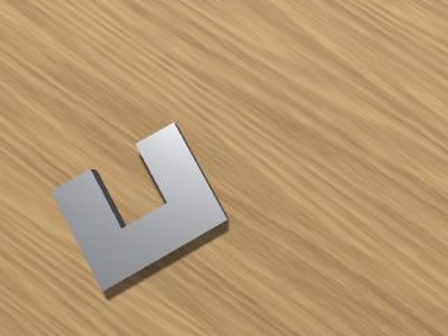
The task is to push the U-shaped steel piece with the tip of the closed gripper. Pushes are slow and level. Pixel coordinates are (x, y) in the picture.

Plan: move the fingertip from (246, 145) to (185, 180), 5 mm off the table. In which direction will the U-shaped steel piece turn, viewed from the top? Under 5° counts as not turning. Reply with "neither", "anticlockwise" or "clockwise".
neither
